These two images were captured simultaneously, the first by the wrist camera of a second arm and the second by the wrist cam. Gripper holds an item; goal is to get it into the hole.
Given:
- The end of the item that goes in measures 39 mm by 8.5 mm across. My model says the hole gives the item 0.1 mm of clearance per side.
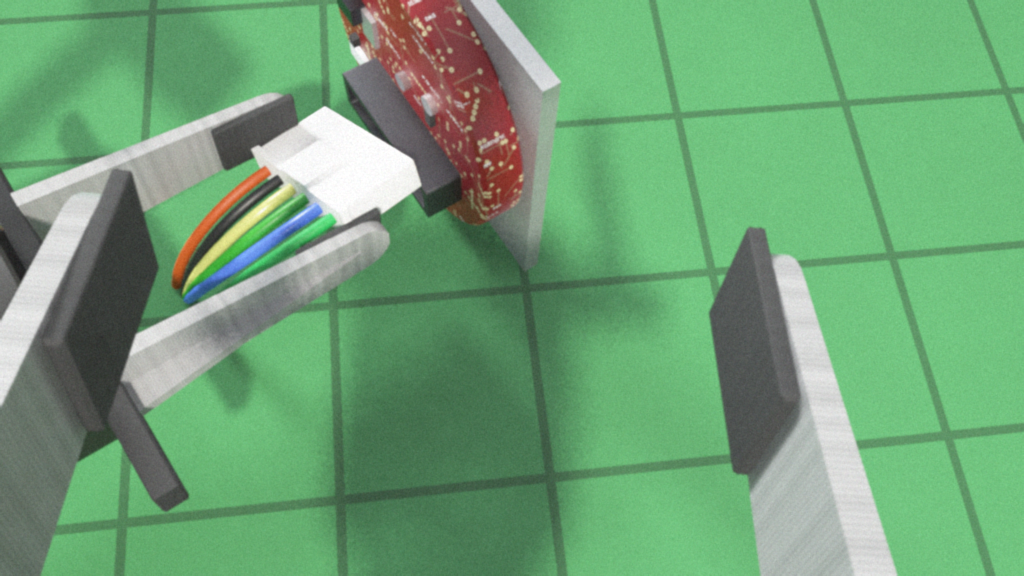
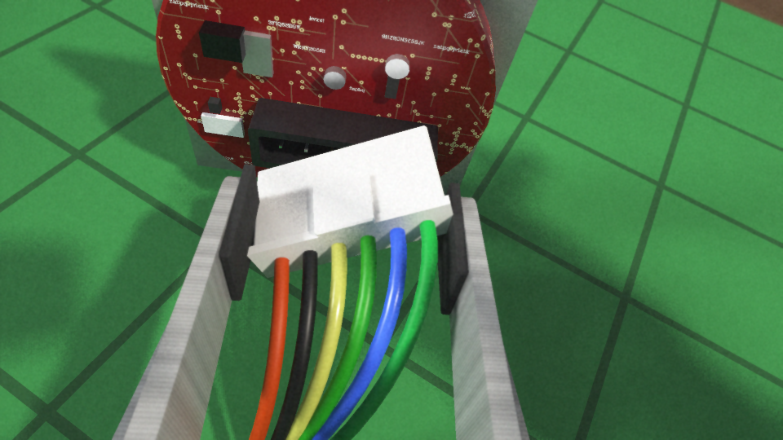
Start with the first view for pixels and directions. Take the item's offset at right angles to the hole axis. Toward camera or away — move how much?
4.5 mm away from the camera.
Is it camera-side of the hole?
Yes.
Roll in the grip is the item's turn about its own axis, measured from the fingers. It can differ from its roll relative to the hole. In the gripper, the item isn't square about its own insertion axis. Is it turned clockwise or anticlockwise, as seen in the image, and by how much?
anticlockwise, 21°
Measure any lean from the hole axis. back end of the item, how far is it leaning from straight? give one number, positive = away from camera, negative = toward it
-10°
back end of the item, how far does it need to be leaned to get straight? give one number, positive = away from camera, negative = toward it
+10°
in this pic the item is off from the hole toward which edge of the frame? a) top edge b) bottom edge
a
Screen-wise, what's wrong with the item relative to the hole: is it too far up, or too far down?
It's too far up on the screen.
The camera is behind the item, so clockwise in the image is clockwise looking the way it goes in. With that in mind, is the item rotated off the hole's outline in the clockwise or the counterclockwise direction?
It's rotated off in the counterclockwise direction.
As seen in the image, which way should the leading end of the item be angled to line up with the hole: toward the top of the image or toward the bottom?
bottom
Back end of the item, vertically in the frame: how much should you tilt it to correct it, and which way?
6°, up
